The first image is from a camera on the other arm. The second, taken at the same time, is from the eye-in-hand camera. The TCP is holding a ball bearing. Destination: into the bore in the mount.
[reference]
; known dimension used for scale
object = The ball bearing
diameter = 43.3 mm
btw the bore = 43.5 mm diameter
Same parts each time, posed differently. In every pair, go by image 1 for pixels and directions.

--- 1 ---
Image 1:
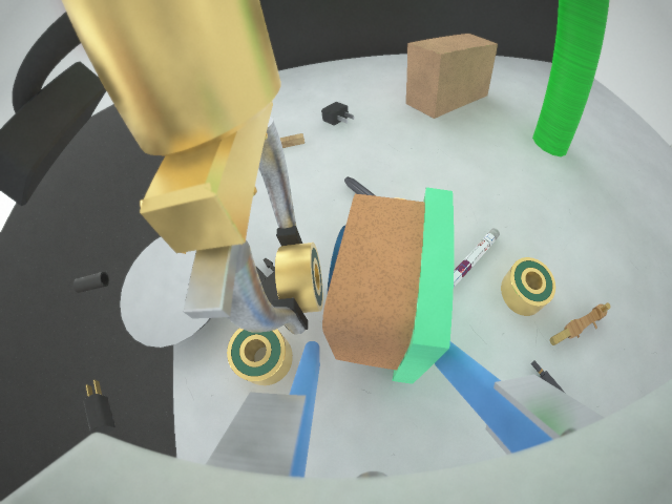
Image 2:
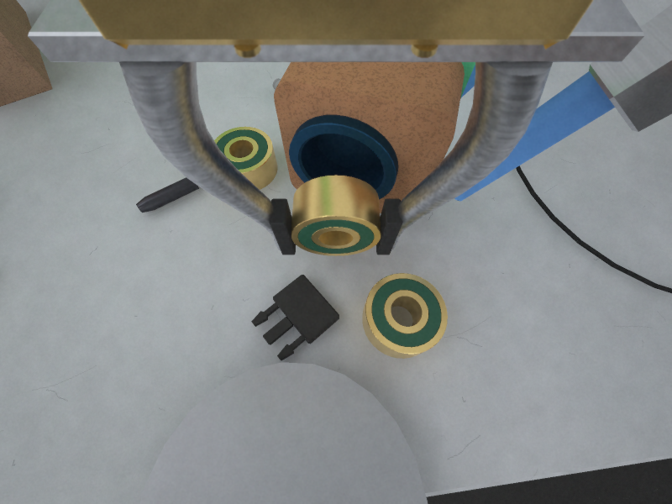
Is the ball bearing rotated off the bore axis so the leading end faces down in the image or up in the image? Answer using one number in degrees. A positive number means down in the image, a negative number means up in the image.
-15
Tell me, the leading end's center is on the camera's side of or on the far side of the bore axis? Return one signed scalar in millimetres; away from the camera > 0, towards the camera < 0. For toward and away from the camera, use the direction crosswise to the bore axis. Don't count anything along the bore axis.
6.0
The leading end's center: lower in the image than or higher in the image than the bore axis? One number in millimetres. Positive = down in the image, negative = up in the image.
4.9
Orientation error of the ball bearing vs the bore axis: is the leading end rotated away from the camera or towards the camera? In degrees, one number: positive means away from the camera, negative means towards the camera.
6
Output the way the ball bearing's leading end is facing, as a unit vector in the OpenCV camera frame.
[0.99, -0.12, -0.08]

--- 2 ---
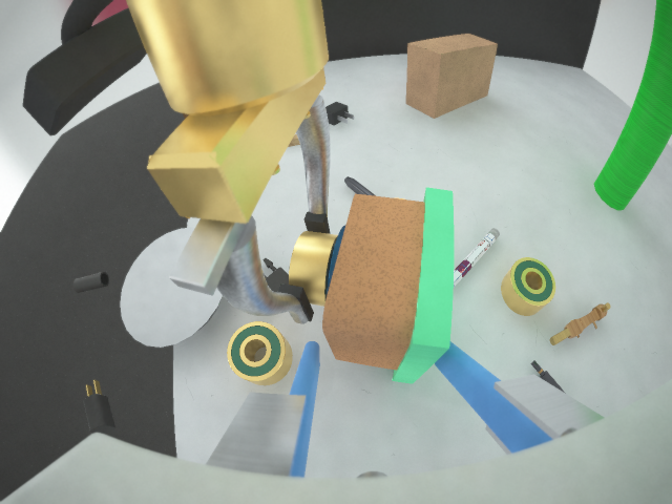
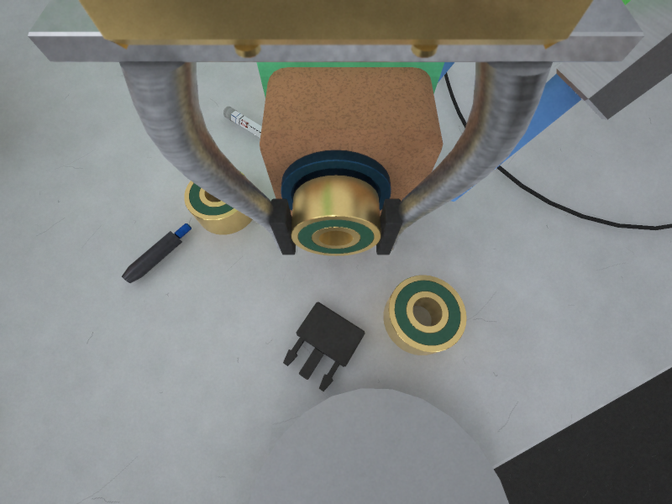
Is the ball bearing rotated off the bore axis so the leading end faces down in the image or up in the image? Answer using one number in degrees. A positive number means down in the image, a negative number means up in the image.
0
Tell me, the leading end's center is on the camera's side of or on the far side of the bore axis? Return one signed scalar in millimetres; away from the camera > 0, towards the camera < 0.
0.0
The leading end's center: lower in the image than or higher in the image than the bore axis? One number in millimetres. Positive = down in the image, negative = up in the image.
0.0
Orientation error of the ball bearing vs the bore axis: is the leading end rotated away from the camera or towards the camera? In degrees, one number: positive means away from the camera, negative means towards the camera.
0
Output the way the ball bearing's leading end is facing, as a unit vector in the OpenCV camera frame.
[0.97, 0.14, -0.20]

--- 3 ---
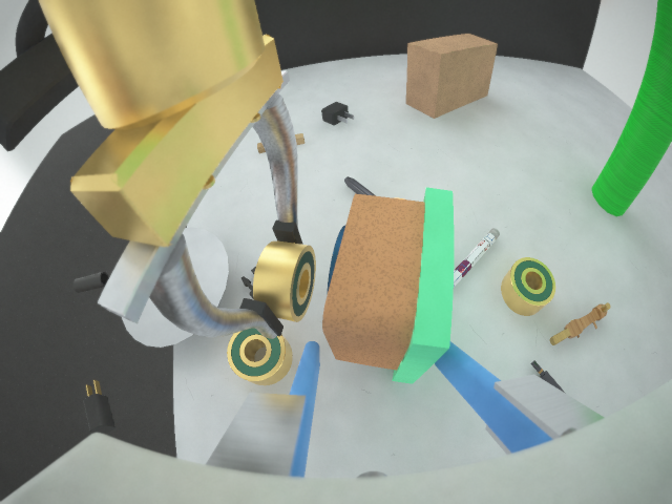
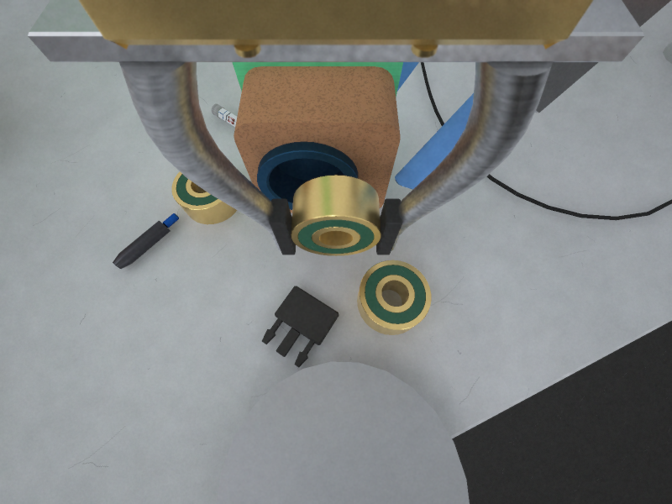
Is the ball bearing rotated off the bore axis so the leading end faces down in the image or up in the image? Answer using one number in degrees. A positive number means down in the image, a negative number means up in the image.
0
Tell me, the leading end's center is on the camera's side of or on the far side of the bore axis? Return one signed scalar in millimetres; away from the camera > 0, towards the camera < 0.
-14.5
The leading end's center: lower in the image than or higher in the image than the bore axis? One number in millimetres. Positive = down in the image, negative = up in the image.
10.0
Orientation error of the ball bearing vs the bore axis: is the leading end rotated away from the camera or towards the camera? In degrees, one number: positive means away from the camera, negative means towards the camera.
0
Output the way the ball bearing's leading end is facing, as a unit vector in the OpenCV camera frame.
[0.97, 0.14, -0.20]

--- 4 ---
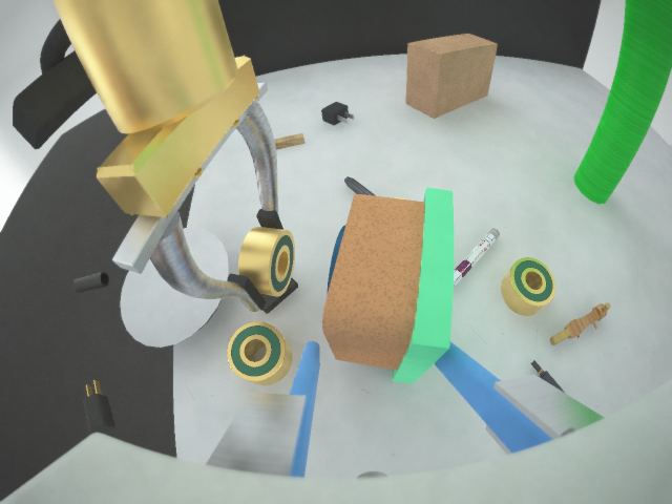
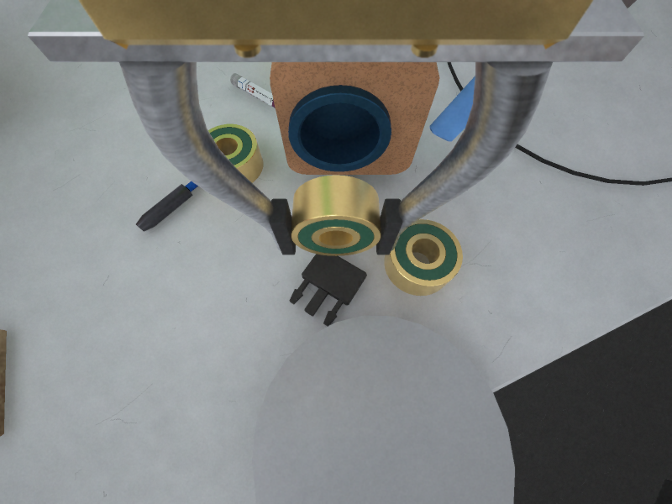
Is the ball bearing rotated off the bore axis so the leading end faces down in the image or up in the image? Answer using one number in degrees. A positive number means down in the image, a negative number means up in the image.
0
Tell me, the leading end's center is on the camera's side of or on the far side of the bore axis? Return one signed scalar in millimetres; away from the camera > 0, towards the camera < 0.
5.0
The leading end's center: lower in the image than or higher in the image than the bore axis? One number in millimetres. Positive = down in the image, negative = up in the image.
0.3
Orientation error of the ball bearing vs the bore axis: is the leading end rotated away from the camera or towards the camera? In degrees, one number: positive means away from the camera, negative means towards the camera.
0
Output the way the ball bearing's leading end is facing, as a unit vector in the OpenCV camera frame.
[0.97, 0.14, -0.20]

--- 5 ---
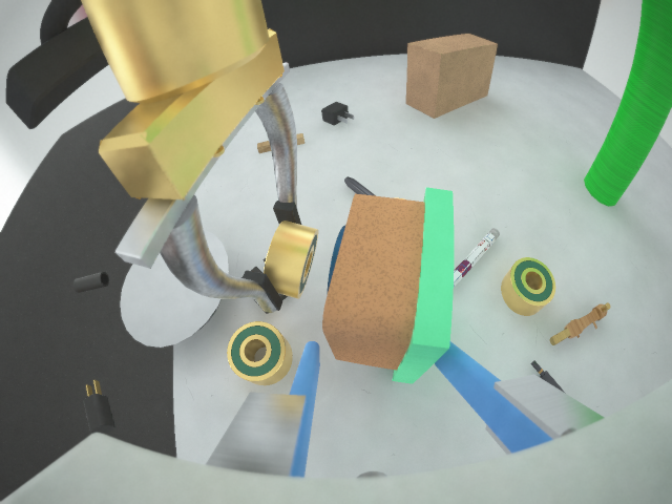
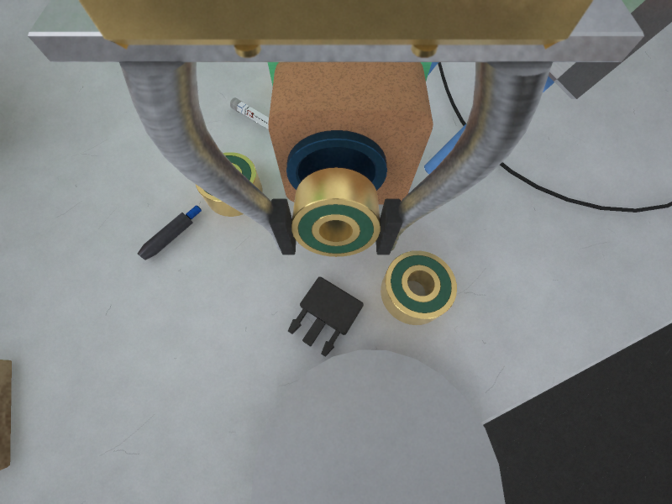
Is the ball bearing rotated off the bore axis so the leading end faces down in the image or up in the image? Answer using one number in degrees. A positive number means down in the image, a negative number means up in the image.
7
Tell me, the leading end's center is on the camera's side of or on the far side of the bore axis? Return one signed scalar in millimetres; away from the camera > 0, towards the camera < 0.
-2.8
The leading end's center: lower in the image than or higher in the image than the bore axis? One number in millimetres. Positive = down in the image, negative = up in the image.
-1.8
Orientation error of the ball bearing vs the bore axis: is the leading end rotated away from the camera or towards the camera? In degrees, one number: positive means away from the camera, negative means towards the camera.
11
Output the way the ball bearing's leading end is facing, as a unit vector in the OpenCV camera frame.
[0.96, 0.26, -0.03]

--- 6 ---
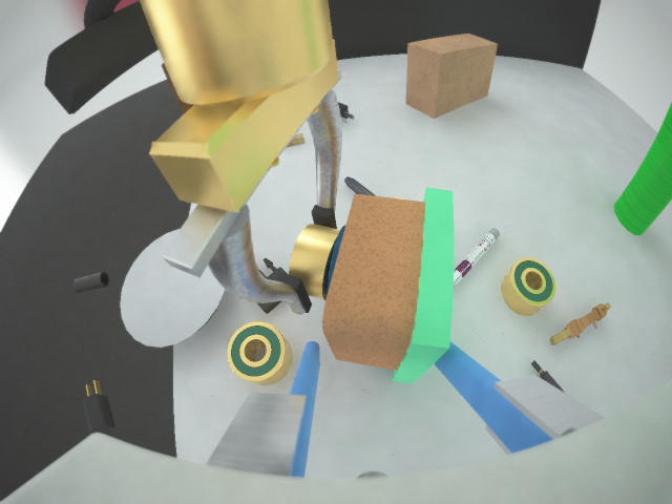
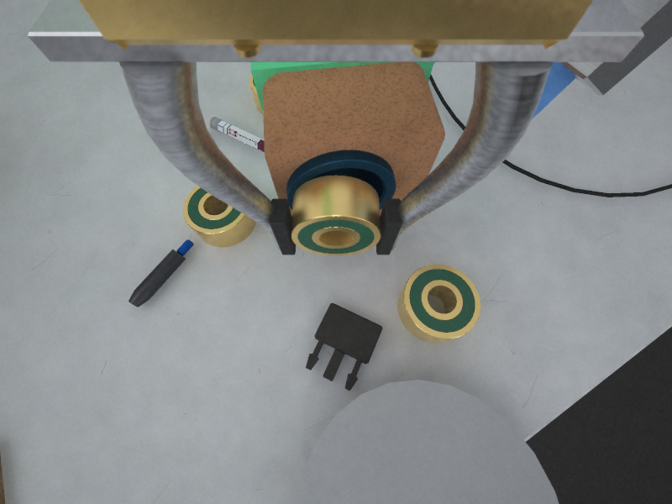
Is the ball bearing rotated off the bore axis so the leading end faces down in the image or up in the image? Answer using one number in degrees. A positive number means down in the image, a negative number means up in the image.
6
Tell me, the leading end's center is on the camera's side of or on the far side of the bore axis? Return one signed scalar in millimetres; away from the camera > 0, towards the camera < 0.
1.3
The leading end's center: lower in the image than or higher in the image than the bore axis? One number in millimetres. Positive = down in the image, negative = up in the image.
-3.2
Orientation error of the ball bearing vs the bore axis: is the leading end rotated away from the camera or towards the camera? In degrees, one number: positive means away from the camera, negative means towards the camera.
-3
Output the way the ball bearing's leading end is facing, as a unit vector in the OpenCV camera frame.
[0.94, 0.24, -0.26]
